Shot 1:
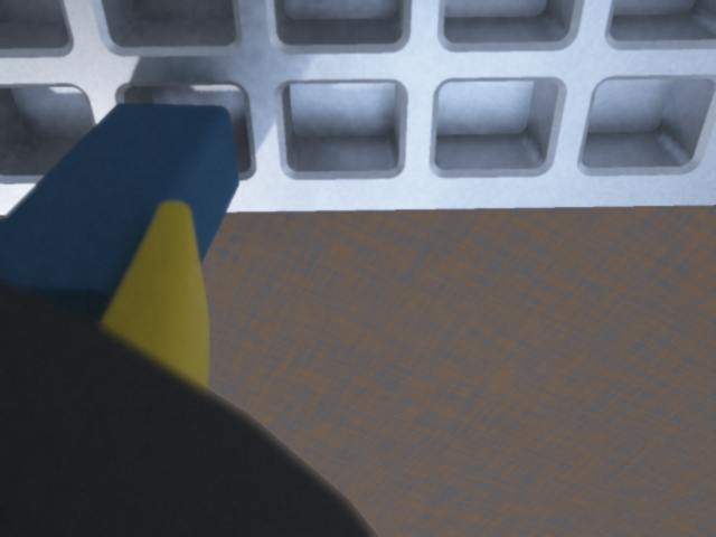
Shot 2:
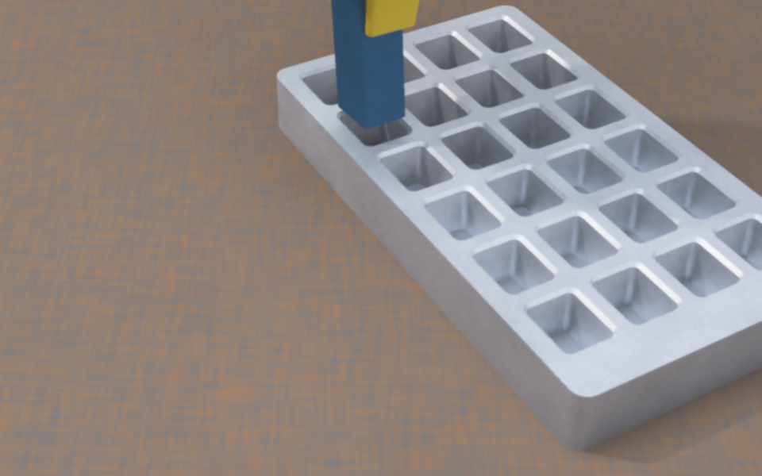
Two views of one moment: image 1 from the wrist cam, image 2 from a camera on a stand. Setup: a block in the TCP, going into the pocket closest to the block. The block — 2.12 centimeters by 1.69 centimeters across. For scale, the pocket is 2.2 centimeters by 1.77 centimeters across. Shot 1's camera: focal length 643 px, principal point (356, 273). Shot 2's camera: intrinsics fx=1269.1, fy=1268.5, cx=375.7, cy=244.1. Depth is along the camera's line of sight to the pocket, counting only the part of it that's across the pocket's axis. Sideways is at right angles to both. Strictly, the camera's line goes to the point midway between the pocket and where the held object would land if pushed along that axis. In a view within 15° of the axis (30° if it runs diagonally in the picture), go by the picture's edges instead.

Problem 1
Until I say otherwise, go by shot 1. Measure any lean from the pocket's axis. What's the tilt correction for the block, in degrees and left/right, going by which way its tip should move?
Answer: 5° left
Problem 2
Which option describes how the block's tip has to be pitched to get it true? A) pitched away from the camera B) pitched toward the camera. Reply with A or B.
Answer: A
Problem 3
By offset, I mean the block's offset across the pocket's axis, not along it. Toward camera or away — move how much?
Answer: 1 mm toward the camera.
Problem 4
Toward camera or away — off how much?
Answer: 1 mm away from the camera.
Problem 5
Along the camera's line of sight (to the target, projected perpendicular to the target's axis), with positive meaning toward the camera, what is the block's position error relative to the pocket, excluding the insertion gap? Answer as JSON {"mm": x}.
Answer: {"mm": -1}
